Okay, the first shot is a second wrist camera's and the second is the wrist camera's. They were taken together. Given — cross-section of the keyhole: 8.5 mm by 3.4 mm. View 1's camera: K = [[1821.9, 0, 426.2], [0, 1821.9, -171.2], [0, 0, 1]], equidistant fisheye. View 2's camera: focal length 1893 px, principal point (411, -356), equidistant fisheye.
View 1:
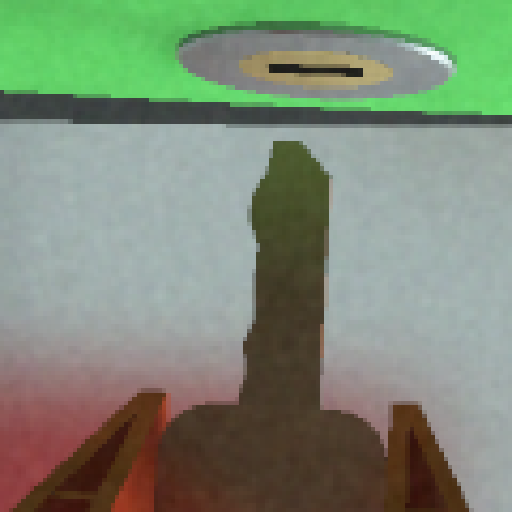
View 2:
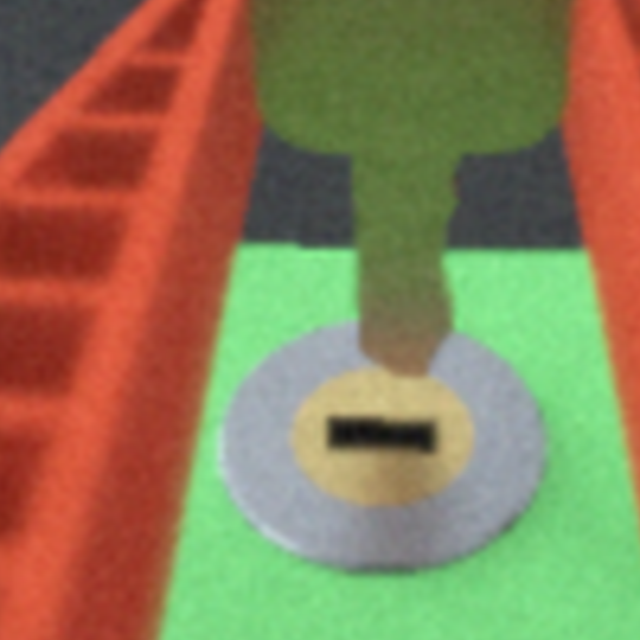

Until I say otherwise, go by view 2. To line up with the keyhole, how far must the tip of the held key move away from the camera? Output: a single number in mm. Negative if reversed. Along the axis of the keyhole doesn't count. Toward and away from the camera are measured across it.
-1.7

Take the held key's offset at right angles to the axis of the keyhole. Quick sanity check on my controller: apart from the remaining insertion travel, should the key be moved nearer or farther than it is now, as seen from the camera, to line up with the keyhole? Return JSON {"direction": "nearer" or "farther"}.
{"direction": "nearer"}

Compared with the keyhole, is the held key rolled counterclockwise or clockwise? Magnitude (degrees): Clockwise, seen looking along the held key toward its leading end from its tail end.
Counterclockwise, 1 degree

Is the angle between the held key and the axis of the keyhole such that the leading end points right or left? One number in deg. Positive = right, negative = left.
0

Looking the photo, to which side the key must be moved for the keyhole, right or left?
Left

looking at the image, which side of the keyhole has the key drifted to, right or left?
right
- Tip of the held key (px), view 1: (288, 143)
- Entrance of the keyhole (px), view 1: (315, 69)
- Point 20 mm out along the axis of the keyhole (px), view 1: (305, 292)
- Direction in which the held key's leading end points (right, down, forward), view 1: [0.03, -0.93, 0.36]
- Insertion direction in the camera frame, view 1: [0.03, -0.93, 0.36]
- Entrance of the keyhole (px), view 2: (382, 435)
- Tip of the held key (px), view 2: (411, 364)
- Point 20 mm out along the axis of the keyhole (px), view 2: (379, 257)
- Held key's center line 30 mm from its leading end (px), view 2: (411, 61)
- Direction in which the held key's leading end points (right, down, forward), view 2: [0.00, 0.88, 0.47]
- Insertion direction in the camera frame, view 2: [0.00, 0.88, 0.47]
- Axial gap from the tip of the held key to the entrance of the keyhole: 6.4 mm
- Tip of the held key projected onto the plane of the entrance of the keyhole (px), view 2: (411, 417)
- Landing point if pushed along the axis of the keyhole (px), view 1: (292, 73)

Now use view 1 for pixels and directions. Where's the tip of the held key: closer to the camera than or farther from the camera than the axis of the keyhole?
Farther

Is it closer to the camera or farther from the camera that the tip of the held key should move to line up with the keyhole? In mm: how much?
Closer, 1.9 mm
